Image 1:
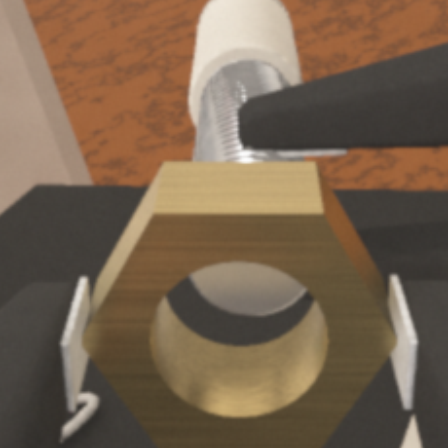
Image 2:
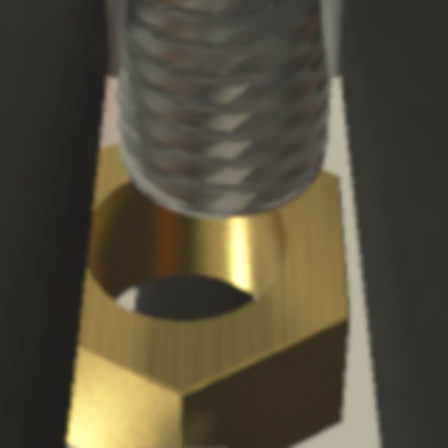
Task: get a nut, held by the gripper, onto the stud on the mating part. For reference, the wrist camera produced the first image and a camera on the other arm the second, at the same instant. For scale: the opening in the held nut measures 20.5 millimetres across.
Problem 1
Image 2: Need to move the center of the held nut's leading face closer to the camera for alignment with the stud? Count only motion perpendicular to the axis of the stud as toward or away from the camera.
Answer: Yes

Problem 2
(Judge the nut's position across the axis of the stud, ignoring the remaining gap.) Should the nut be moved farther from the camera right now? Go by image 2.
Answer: No

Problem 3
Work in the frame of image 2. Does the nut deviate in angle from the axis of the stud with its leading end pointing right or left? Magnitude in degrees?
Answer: 0 deg

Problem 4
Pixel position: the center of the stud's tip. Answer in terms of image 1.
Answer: [252, 258]

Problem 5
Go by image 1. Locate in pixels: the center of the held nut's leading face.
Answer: [240, 278]

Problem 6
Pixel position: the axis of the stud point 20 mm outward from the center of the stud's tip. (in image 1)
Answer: [254, 325]

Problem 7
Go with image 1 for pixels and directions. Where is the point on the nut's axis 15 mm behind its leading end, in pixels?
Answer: [239, 334]

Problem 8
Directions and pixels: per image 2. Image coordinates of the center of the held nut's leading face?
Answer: [185, 240]

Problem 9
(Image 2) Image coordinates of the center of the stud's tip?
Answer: [224, 147]

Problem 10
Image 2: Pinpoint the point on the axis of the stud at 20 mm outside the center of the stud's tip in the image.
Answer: [224, 291]

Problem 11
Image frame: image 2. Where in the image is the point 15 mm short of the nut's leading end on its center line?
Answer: [187, 336]

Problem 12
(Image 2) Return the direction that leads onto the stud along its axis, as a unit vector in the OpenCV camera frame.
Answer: [0.00, -0.81, -0.59]

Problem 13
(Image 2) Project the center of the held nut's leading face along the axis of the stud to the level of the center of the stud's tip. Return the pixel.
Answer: [183, 135]

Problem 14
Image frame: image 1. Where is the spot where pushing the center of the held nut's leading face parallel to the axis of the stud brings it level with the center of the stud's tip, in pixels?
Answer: [240, 233]
